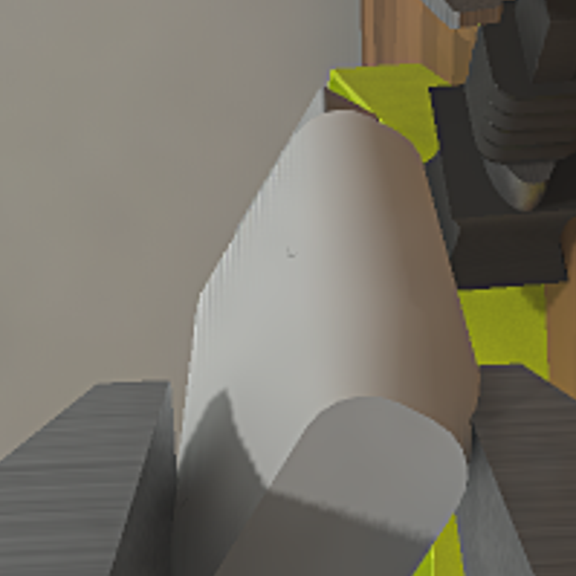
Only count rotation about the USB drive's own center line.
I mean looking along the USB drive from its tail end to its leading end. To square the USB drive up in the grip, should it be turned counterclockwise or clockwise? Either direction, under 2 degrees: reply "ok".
Counterclockwise
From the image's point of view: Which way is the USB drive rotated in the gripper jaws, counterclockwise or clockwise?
Clockwise
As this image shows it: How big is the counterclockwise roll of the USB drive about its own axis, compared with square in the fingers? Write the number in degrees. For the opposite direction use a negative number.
-32
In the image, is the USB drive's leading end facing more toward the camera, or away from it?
Away
